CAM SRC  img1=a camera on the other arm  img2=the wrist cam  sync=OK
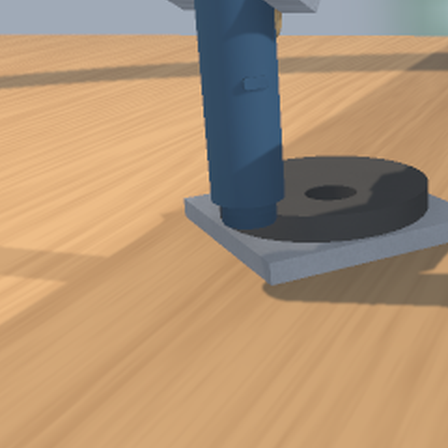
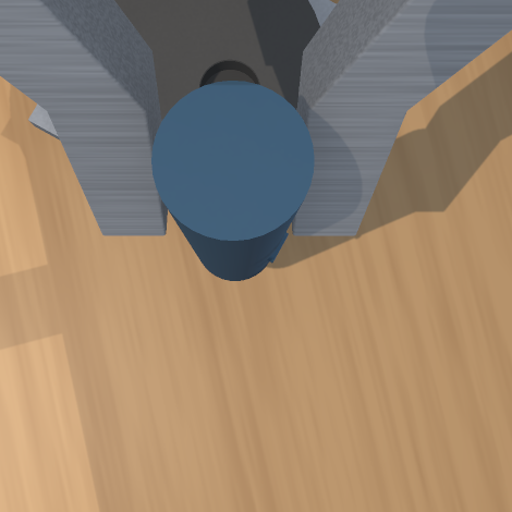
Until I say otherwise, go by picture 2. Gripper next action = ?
Move the grasped component 1 mm to the left and 35 mm toward the top of the picture. Then guide it straight in.
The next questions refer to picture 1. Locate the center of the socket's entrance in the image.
(330, 192)
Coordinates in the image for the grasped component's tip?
(249, 220)
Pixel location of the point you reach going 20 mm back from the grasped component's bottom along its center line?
(243, 131)
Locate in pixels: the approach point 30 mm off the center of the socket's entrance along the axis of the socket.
(326, 73)
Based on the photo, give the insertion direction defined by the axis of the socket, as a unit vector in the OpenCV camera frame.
[0.04, 0.94, 0.33]
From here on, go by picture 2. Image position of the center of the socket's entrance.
(229, 89)
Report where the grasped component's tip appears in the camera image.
(235, 244)
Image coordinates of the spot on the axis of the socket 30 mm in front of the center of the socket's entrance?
(227, 30)
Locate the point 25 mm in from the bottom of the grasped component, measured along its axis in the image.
(234, 228)
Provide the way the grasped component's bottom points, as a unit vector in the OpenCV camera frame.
[0.00, 0.08, 1.00]
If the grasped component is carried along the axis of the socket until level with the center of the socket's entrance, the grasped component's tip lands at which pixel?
(235, 246)
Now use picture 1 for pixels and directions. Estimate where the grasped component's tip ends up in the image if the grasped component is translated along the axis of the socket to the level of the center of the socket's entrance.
(251, 235)
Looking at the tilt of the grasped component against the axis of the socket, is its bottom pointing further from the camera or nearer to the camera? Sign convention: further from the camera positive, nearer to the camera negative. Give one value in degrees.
0.0
